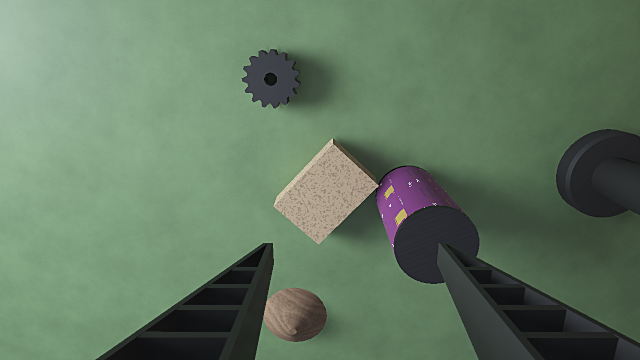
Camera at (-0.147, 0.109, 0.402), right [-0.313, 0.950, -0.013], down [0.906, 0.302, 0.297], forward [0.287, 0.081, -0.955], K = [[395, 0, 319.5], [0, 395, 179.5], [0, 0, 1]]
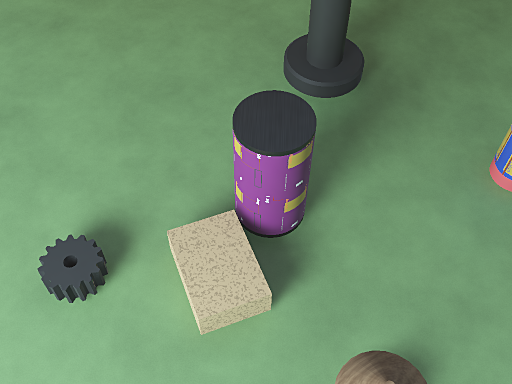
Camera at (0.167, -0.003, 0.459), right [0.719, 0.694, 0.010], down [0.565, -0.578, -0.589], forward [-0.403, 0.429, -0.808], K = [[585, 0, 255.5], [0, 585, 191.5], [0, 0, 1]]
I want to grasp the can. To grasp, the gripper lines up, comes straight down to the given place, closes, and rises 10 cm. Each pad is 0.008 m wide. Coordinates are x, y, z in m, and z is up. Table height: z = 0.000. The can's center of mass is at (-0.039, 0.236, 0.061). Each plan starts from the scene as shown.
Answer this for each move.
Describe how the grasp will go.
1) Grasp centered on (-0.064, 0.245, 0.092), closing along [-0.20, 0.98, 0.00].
A finger hits the can on the way in.
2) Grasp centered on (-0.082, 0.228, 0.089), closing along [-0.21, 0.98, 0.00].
The fingers miss it, and close on air.
